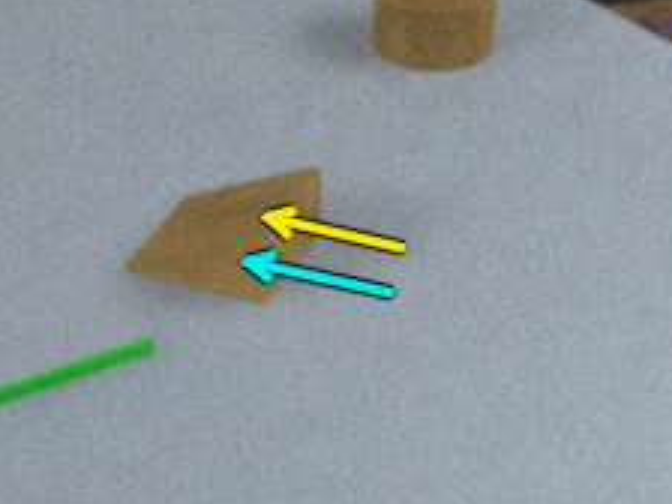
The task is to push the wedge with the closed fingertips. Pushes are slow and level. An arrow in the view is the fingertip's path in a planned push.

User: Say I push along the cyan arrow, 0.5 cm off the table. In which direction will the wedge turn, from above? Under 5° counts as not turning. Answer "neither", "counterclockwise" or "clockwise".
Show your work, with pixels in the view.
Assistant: The push goes from (390, 292) to (247, 261).
In the view, it goes mostly left.
The center of mass is at (242, 233). Projected to the push's height, it's at (242, 243).
The push's line passes below the center of mass.
Pushing left, below the center of mass, turns it clockwise.
Answer: clockwise
